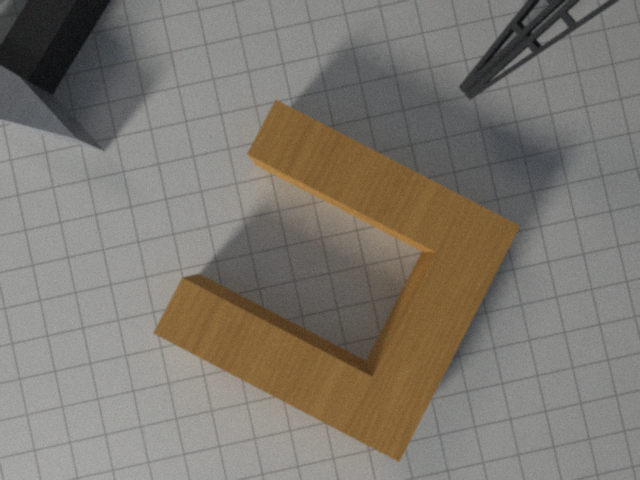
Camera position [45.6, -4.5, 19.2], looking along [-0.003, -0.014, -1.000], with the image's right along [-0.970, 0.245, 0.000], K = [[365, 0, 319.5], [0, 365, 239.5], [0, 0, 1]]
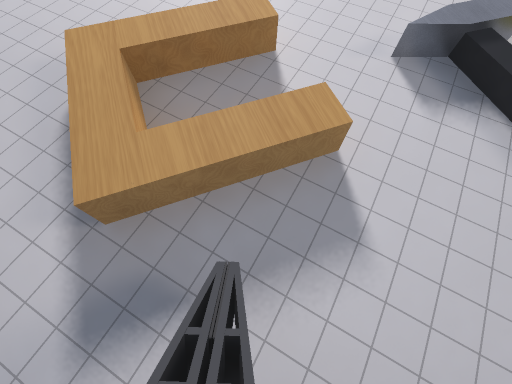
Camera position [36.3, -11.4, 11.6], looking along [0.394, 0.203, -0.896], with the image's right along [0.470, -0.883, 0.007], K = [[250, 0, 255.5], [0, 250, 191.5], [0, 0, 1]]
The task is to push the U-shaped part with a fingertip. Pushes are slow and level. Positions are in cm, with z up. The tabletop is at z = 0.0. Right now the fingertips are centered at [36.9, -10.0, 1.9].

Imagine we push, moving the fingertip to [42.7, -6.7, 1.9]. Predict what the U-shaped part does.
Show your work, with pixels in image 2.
The push goes from [228, 280] to [231, 135].
In image 2, it goes mostly up.
The center of mass is at [180, 92]. Projected to the push's height, it's at [177, 82].
The push's line passes right of the center of mass.
Pushing up, right of the center of mass, turns it counterclockwise.
Answer: It slides, and turns counterclockwise by about 5° (seen from above).
